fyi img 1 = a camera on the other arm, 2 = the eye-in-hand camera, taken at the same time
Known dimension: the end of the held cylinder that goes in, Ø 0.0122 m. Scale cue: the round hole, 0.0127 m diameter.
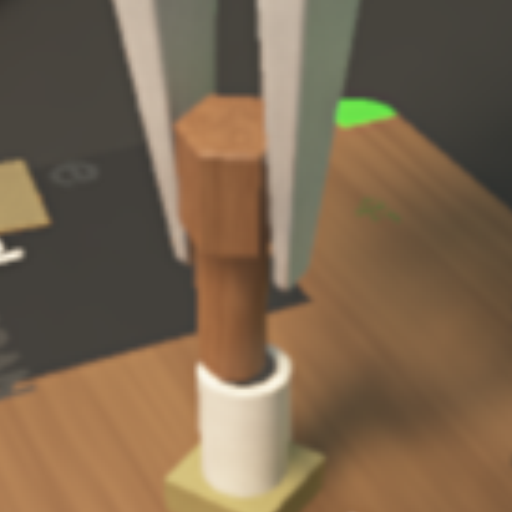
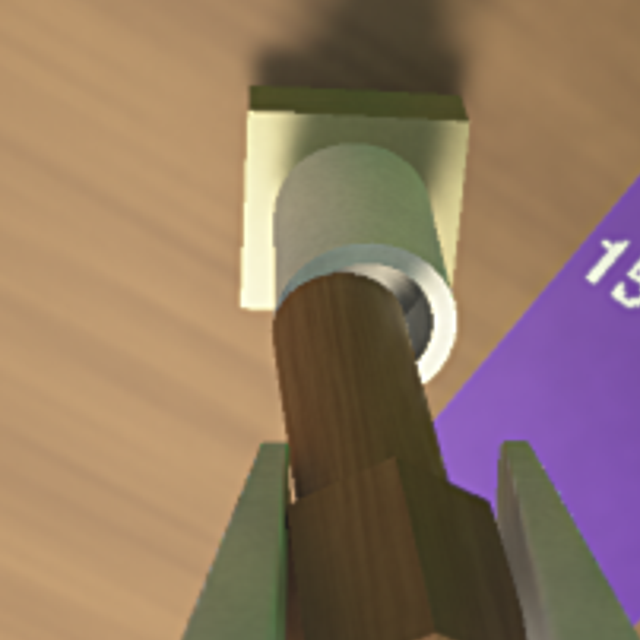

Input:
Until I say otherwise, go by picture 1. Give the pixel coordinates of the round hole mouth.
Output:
(244, 366)
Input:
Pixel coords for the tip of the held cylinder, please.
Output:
(232, 357)
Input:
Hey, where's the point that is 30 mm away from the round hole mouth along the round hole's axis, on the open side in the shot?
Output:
(242, 218)
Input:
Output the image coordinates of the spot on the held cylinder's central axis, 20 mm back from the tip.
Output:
(232, 270)
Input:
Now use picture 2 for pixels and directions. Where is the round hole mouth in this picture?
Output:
(365, 325)
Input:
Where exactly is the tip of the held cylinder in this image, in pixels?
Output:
(338, 329)
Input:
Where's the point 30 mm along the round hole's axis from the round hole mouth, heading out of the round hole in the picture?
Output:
(387, 517)
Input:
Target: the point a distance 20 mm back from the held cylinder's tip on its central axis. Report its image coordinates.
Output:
(367, 467)
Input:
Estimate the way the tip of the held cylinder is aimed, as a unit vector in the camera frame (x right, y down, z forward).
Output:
[-0.09, -0.63, 0.77]
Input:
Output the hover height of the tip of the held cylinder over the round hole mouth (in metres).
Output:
0.001
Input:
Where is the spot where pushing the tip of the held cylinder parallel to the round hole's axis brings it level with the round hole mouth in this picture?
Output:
(337, 324)
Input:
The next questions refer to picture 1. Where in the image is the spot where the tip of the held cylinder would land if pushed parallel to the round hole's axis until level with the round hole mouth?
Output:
(232, 362)
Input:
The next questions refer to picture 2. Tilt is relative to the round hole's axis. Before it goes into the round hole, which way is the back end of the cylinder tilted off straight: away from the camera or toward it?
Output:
The back end is tilted 6° away from the camera.
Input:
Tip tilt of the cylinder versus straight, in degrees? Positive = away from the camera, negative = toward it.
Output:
-6°
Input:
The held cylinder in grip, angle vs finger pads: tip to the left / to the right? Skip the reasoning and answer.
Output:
Left
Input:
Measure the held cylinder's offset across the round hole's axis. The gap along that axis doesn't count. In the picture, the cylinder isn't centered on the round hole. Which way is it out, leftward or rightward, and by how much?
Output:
Leftward, 2 mm
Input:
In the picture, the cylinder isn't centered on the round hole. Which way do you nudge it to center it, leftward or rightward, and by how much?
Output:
Rightward, 2 mm
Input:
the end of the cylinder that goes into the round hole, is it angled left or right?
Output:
left
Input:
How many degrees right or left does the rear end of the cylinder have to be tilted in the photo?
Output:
4° left.
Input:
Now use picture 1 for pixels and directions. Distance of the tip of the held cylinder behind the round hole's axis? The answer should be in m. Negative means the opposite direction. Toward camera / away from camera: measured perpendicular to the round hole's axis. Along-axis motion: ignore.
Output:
0.001
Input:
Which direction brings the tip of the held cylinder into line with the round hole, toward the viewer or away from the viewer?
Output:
Toward
